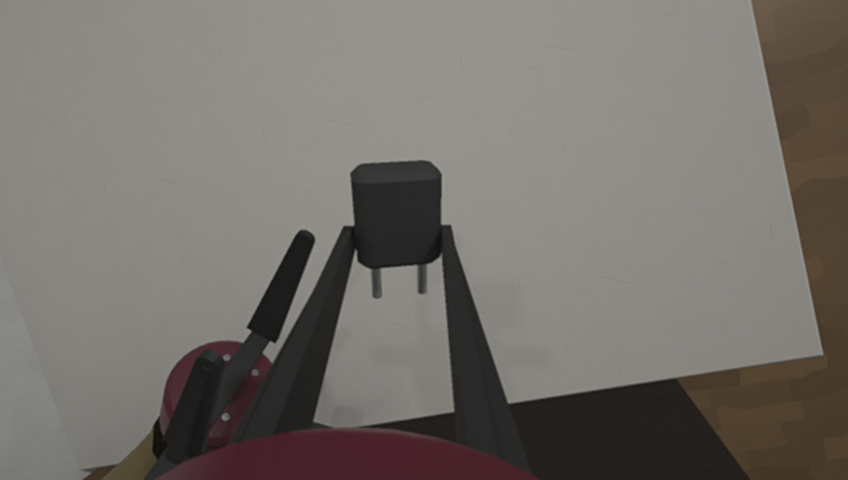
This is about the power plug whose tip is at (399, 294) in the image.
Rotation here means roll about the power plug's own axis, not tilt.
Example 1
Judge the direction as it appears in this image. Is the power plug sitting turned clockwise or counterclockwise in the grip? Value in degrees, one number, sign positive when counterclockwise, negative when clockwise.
9

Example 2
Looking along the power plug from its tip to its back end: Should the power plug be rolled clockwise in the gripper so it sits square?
No

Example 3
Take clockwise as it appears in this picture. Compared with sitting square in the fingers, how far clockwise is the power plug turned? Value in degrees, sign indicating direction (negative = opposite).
-9

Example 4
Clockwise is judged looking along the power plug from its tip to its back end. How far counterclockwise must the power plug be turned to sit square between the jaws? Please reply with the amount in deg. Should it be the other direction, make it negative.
9
